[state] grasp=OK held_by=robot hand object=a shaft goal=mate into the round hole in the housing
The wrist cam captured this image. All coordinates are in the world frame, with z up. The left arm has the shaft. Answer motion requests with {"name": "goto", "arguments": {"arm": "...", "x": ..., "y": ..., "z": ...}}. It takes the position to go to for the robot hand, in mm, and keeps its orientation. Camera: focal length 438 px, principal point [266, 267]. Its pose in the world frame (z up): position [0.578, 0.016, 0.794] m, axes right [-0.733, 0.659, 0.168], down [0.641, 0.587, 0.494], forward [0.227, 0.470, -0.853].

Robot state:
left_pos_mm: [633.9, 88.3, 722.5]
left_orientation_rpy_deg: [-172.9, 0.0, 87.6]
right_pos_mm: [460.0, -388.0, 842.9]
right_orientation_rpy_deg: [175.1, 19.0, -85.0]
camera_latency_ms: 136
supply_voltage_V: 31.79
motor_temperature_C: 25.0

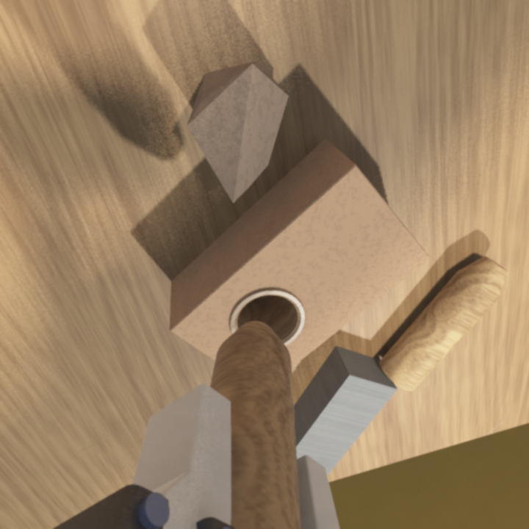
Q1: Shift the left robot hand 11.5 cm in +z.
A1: {"name": "goto", "arguments": {"arm": "left", "x": 633.9, "y": 88.3, "z": 837.5}}
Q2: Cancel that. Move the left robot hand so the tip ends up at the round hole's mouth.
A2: {"name": "goto", "arguments": {"arm": "left", "x": 637.0, "y": 105.9, "z": 694.9}}
